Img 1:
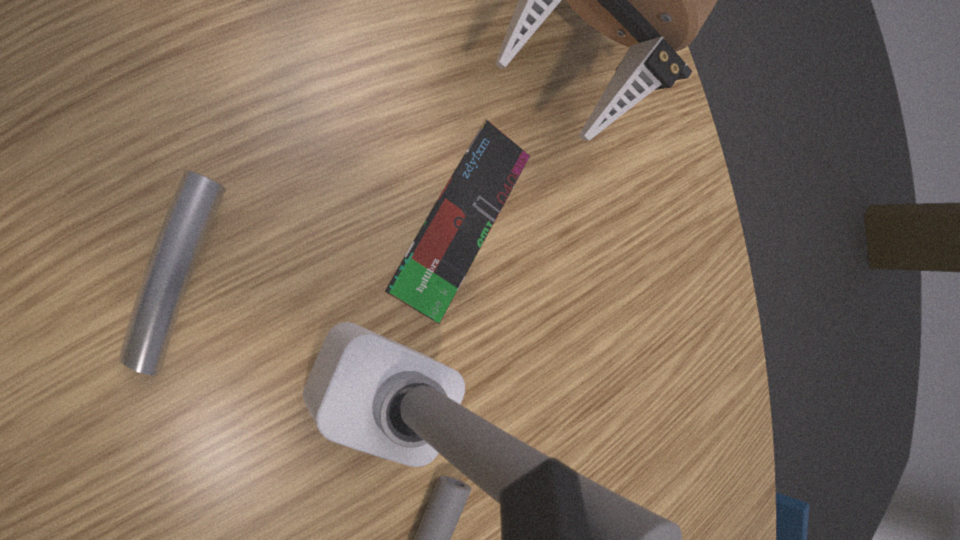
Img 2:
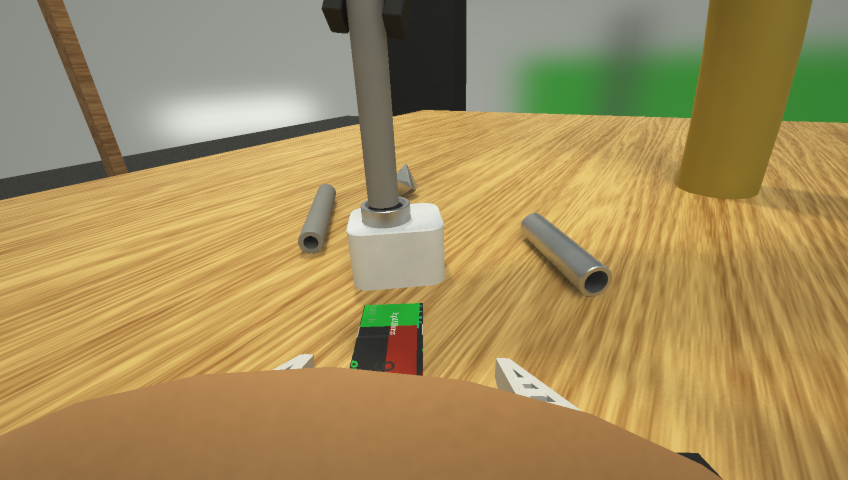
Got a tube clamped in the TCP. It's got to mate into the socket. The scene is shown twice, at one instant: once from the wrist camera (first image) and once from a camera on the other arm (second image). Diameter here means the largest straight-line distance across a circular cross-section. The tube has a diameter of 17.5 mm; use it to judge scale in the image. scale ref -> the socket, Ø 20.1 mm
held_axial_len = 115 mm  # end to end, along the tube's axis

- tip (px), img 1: [422, 407]
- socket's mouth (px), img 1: [415, 413]
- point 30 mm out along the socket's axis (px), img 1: [449, 439]
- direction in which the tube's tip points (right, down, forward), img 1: [-0.48, -0.03, 0.88]
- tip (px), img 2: [383, 203]
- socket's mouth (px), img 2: [385, 203]
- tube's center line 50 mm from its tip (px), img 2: [375, 111]
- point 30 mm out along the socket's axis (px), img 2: [380, 151]
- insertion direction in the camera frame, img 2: [0.04, 0.91, 0.42]
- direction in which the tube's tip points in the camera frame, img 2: [0.04, 0.91, 0.42]
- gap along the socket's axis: 1 mm
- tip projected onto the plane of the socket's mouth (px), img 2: [383, 205]
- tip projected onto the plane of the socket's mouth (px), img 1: [420, 406]
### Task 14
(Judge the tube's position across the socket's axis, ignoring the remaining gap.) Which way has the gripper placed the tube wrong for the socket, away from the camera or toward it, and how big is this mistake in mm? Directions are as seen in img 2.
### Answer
Toward the camera, 3 mm.
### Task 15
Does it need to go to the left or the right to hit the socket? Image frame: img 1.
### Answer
left
